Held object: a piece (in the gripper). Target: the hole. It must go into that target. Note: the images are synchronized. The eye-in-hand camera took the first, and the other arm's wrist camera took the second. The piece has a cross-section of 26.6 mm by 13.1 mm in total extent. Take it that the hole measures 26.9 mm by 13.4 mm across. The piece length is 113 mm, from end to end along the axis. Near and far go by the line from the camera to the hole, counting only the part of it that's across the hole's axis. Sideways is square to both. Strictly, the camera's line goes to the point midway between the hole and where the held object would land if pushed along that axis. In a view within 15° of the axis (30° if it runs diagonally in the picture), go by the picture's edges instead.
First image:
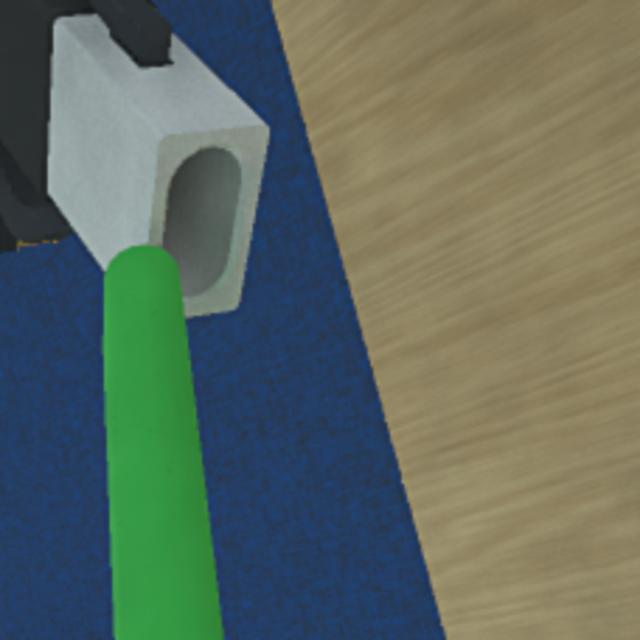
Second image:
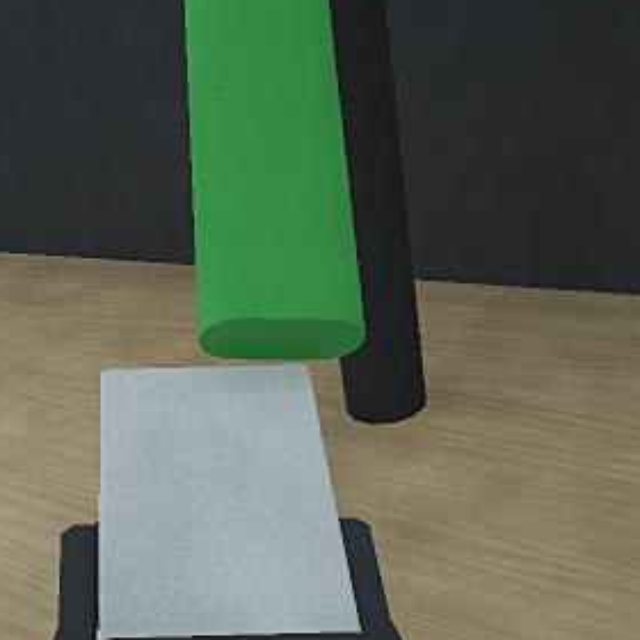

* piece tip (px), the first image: [140, 316]
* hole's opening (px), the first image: [201, 229]
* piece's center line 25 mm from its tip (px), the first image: [147, 400]
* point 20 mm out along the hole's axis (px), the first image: [252, 288]
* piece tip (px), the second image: [281, 340]
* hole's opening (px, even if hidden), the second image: [202, 411]
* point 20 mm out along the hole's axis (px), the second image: [195, 332]
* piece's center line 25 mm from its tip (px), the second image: [271, 209]
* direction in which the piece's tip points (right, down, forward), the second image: [0.02, 0.94, -0.34]
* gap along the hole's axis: 4 mm
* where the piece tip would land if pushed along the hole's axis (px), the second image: [284, 356]
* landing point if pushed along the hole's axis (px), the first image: [132, 304]

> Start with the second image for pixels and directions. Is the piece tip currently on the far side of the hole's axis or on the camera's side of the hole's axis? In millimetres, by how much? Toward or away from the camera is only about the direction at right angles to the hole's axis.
9 mm to the camera's side

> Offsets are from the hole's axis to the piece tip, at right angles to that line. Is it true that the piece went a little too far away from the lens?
No

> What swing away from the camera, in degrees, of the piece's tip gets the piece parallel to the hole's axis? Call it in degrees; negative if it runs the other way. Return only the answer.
-19

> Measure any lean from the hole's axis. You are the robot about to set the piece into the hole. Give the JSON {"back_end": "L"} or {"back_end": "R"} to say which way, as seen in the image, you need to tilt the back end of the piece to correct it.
{"back_end": "L"}

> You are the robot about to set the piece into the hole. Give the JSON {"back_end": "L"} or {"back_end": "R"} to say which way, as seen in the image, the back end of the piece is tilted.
{"back_end": "R"}

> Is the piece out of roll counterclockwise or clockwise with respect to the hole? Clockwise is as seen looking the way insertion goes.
counterclockwise

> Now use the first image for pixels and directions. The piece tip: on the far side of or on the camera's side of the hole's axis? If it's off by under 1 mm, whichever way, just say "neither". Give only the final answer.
far side

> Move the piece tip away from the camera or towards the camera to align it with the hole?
towards

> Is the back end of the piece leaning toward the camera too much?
Yes
